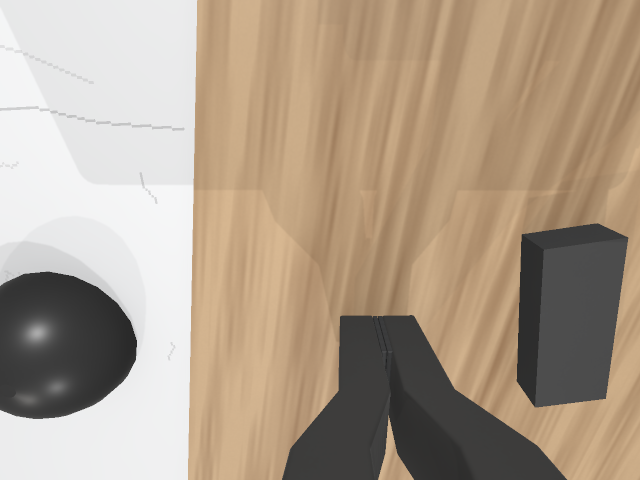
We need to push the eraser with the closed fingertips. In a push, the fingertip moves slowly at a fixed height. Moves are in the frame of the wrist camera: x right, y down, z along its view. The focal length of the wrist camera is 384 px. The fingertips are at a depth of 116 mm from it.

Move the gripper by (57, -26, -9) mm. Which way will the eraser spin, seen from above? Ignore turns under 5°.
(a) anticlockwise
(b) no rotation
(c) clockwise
c

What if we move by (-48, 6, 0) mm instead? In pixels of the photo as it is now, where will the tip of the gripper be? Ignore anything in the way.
(218, 364)
